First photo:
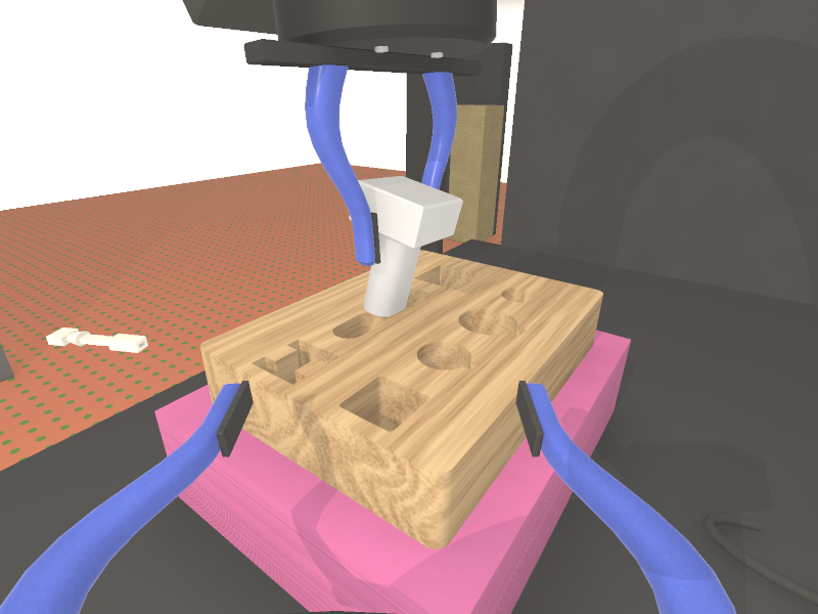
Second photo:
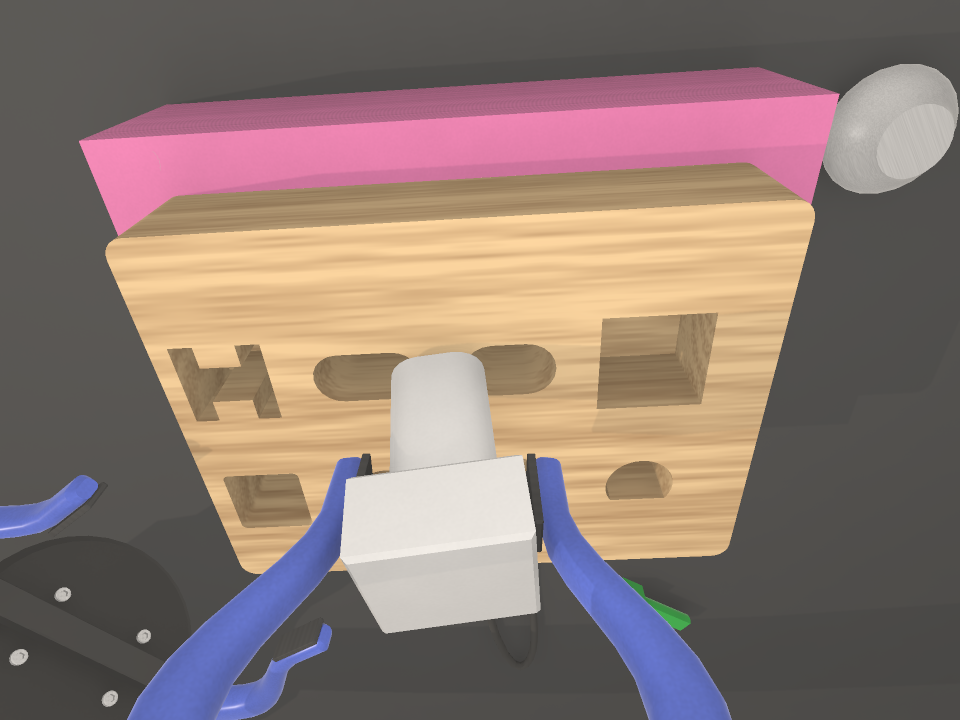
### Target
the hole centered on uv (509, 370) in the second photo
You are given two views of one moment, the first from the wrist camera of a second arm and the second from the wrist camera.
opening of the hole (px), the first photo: (409, 297)
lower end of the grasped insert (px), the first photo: (385, 305)
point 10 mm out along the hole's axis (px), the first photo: (409, 280)
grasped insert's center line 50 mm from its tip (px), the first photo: (406, 209)
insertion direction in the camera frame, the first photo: [-0.01, 0.91, 0.42]
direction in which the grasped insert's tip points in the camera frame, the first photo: [-0.22, 0.86, 0.46]
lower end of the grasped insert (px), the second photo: (438, 375)
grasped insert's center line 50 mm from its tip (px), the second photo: (448, 547)
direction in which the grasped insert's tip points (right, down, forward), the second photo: [-0.10, -0.70, 0.71]
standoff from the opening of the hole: 2.3 mm
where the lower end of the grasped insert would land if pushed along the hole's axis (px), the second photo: (438, 371)
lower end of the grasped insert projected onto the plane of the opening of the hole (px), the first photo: (385, 309)
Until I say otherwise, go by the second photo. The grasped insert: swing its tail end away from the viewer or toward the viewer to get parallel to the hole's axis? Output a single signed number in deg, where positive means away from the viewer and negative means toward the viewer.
-11.4
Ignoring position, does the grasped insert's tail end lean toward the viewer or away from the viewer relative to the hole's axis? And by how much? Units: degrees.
away, 11.4°
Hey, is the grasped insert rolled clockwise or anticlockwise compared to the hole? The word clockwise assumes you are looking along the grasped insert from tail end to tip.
anticlockwise
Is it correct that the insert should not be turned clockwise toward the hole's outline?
No
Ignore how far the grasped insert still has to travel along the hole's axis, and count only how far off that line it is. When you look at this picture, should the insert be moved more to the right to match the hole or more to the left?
right
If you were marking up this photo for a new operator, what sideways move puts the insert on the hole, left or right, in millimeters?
Right, 19.4 mm
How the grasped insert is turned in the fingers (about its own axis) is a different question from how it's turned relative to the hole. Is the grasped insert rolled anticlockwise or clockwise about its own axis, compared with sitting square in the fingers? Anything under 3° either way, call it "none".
anticlockwise
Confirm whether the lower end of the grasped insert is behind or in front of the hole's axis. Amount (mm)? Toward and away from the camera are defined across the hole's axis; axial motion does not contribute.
behind, 0.4 mm
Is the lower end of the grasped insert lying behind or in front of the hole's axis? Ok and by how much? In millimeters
behind, 0.4 mm
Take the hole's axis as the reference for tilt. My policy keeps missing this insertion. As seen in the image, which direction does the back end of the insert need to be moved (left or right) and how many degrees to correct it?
Left, 5.4 degrees
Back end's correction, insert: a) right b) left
b
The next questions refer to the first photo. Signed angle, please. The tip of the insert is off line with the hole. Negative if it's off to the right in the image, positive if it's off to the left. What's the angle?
12.2°
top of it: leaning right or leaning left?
right
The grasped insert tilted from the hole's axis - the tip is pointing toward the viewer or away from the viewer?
away
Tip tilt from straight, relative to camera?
3.5° away from the camera.
